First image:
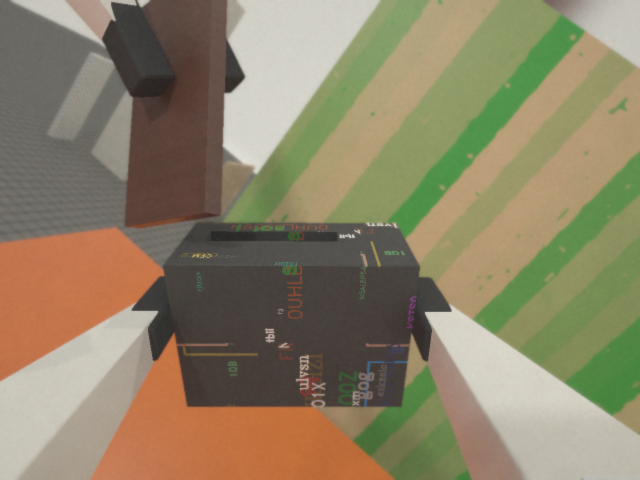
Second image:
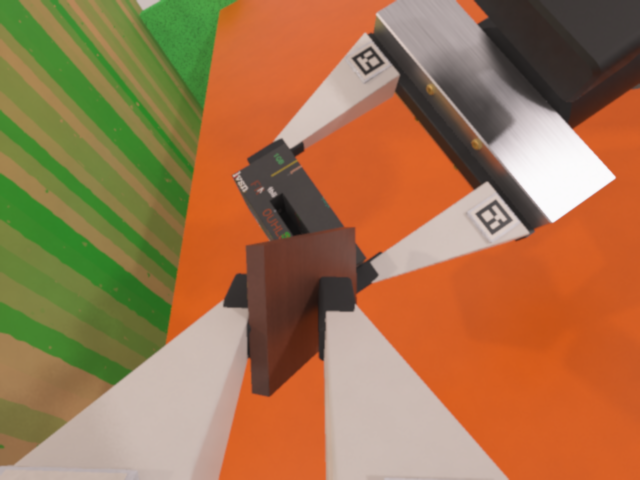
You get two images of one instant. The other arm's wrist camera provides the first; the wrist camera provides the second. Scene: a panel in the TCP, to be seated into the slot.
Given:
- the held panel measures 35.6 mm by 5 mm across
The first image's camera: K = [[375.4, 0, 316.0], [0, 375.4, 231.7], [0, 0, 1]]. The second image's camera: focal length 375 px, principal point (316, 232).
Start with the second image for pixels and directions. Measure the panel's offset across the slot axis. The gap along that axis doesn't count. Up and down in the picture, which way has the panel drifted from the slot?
Down
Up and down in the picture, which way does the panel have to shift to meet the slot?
Up
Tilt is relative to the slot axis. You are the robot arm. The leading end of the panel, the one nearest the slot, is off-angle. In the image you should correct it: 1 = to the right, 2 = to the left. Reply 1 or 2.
2
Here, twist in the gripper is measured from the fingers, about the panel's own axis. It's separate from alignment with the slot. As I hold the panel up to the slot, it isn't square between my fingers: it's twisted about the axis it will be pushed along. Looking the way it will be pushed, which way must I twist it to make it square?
Clockwise
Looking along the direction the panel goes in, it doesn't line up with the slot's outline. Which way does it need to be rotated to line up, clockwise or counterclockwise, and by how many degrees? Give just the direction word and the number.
counterclockwise 36
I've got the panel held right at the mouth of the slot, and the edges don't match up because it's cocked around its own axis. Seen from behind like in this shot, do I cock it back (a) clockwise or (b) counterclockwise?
b
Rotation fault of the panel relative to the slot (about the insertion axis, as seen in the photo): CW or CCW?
CW
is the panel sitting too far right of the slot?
yes
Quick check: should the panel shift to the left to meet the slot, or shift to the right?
It should shift to the left.
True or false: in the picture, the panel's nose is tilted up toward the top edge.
True
